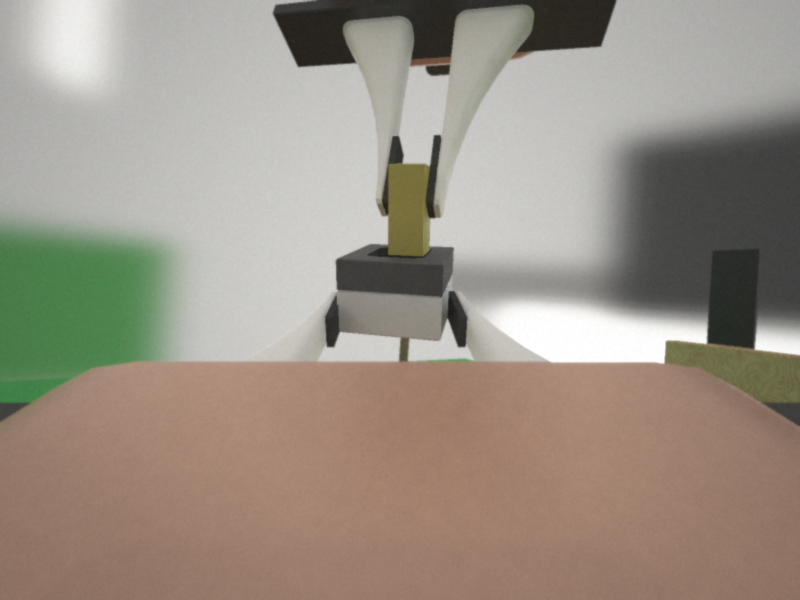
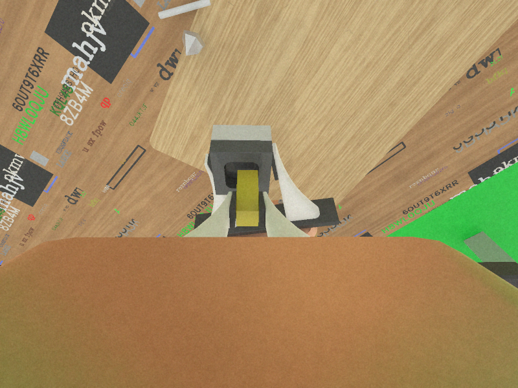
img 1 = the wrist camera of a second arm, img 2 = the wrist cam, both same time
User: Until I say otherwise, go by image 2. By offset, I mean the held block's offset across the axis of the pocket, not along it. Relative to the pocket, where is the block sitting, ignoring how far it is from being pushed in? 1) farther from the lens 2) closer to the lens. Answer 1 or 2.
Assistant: 1
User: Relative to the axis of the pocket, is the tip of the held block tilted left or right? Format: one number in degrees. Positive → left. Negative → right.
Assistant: 0
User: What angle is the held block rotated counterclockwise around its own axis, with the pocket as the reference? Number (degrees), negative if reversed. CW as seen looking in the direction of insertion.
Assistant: 0
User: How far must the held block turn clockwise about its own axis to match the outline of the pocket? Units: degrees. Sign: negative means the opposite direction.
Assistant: 0
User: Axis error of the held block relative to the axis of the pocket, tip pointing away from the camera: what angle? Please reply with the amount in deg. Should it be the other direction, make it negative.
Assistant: 0
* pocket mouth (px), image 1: (400, 252)
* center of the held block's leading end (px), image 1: (409, 252)
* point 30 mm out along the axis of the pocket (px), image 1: (401, 158)
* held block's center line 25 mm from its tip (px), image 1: (411, 174)
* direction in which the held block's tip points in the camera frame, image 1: [-0.01, 0.97, 0.25]
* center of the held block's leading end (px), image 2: (247, 178)
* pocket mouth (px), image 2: (241, 176)
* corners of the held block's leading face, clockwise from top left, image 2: (237, 169), (258, 169), (257, 186), (238, 186)
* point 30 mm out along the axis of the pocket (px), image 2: (240, 220)
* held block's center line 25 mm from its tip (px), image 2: (247, 214)
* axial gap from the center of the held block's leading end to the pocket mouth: 0.2 mm
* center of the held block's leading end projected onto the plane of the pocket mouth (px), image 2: (247, 178)
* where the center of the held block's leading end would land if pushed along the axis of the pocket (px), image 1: (409, 253)
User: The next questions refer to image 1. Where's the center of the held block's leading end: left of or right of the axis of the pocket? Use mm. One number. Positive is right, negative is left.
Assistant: 3.0
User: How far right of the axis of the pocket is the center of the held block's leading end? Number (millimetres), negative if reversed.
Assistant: 3.0
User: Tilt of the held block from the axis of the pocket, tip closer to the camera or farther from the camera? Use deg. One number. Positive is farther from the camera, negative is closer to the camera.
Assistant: 0
